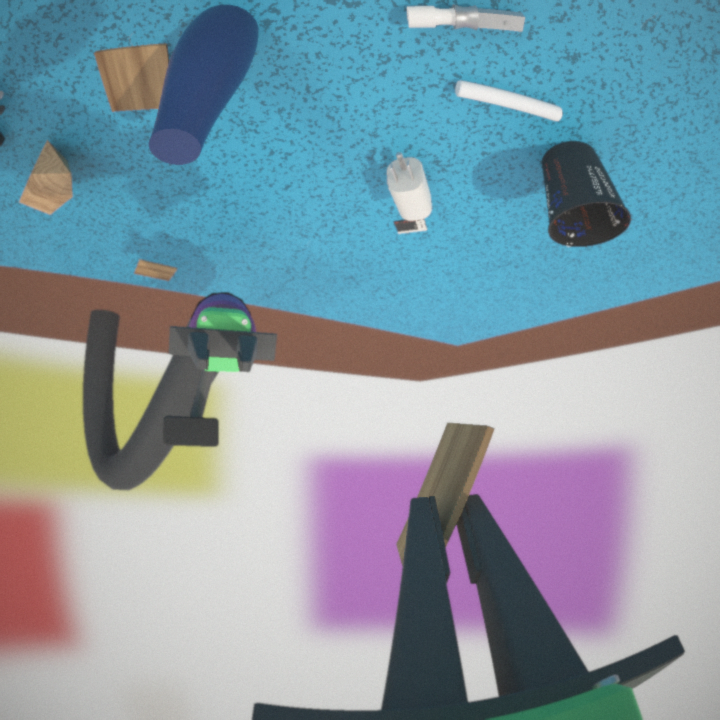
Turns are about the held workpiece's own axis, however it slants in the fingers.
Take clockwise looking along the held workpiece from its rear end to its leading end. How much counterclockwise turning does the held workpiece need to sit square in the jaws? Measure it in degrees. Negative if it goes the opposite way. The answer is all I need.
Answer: 22
